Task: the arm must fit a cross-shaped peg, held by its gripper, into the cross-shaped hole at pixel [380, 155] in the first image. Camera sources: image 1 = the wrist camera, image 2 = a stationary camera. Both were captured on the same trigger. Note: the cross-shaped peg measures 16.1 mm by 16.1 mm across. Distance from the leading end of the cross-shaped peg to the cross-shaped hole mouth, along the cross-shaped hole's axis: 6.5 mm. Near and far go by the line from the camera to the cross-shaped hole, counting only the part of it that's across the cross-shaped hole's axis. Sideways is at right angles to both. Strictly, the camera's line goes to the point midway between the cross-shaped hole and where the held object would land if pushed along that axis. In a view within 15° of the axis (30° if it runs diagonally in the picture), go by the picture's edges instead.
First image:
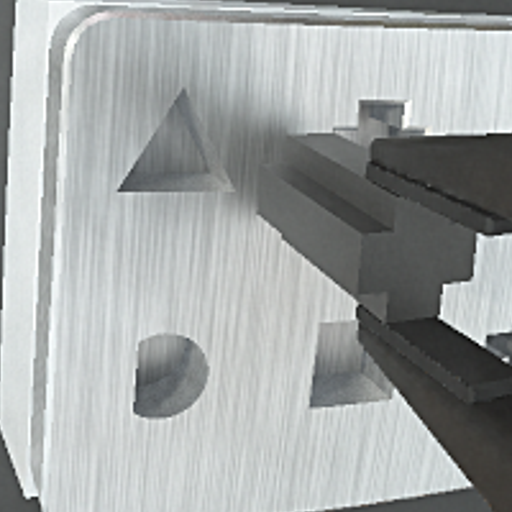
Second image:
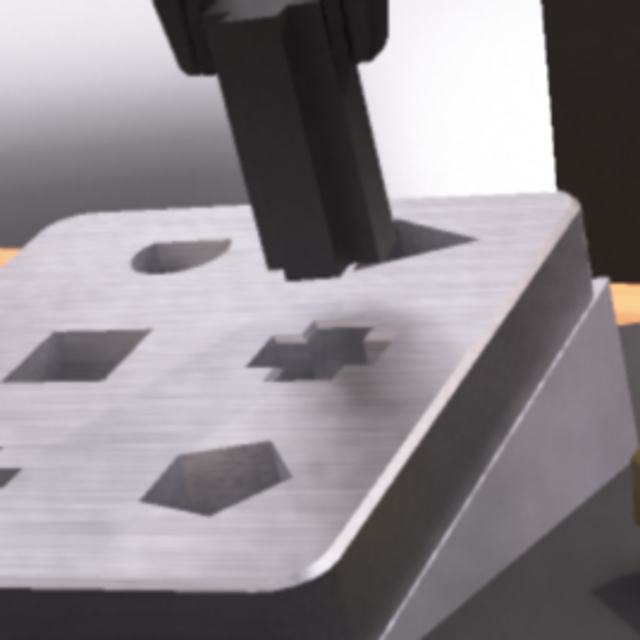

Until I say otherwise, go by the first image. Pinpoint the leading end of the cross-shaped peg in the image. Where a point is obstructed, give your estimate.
[308, 185]

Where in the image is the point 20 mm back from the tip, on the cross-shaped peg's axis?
[365, 223]

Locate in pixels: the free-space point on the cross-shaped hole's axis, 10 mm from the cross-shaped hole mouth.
[410, 168]

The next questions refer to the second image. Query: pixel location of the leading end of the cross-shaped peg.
[332, 255]

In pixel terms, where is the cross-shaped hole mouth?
[322, 349]

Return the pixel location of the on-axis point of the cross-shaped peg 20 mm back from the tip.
[297, 112]

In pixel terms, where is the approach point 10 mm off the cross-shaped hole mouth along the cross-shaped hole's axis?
[306, 278]

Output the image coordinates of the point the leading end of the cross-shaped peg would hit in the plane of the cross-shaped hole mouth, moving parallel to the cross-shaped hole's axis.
[342, 299]

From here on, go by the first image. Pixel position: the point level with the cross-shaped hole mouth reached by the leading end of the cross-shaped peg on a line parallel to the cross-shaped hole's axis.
[291, 176]

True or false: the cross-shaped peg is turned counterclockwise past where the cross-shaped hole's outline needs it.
True

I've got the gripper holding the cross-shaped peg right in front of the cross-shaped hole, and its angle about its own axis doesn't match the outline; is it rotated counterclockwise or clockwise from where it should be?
It's rotated 2.3° counterclockwise from where it should be.

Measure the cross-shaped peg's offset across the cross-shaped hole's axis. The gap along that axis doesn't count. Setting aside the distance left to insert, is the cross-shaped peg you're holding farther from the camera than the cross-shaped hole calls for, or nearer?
Nearer

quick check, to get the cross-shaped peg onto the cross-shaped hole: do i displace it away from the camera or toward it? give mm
away from the camera, 12.5 mm

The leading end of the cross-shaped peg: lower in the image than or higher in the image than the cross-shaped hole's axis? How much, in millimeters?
9.3 mm lower

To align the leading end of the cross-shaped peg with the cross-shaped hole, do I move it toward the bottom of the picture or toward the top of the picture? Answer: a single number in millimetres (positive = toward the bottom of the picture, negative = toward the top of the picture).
-9.3
